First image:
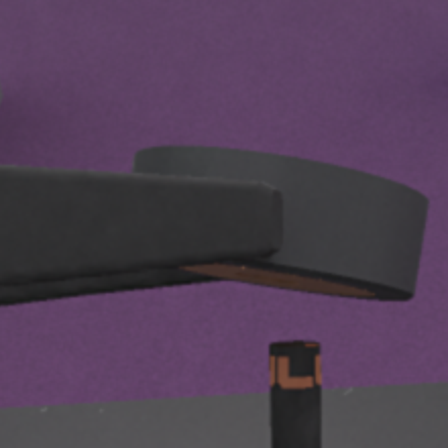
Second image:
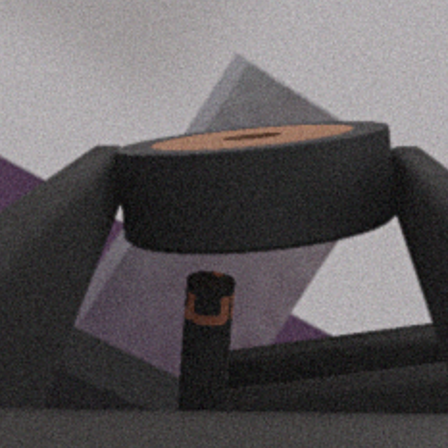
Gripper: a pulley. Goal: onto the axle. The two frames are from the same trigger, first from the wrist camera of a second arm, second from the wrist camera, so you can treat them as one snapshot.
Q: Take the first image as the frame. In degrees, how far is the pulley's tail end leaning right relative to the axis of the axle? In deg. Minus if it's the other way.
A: 10
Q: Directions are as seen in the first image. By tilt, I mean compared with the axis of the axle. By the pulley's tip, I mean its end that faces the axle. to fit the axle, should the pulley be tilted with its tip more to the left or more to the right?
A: right
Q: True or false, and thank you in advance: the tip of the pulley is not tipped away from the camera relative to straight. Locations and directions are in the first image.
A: True
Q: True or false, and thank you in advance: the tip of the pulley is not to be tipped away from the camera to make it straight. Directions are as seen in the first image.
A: False
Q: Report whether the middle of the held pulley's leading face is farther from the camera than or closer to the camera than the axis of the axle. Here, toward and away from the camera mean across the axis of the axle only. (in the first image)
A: Closer
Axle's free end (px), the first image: (294, 343)
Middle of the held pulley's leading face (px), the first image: (266, 278)
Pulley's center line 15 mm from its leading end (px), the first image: (280, 191)
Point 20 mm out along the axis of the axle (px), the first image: (293, 230)
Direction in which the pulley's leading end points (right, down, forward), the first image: [-0.15, 0.99, 0.00]
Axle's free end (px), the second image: (211, 279)
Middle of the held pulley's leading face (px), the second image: (260, 225)
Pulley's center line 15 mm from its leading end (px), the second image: (252, 144)
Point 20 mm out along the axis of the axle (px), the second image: (219, 177)
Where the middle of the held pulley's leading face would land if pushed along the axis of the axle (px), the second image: (254, 288)
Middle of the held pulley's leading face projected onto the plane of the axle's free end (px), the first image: (268, 349)
